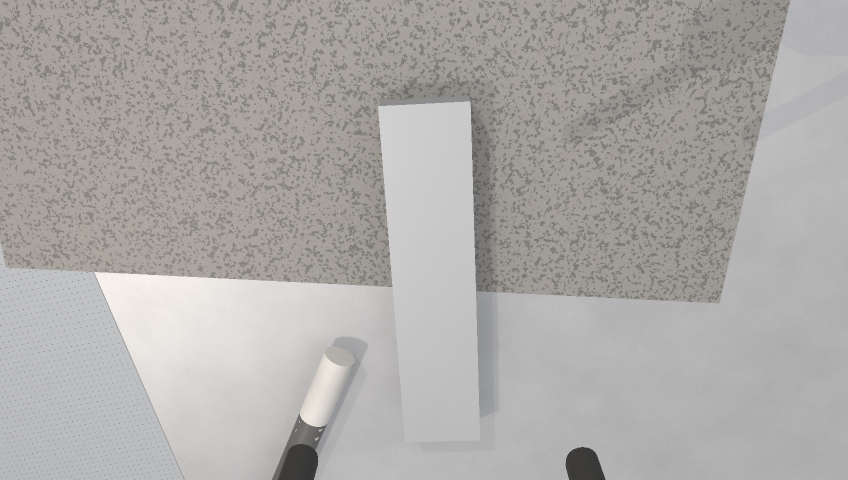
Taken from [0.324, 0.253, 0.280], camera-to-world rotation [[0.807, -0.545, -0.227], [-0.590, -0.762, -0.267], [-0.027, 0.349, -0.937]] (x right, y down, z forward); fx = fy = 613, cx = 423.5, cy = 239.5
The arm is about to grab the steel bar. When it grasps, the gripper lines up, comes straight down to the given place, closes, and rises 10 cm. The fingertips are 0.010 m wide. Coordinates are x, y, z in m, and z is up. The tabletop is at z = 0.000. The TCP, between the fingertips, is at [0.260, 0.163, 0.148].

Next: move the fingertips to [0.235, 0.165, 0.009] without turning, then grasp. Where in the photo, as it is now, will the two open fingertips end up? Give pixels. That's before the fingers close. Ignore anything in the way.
[329, 283] and [463, 283]

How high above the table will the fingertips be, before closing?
0.009 m

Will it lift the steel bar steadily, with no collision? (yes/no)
no
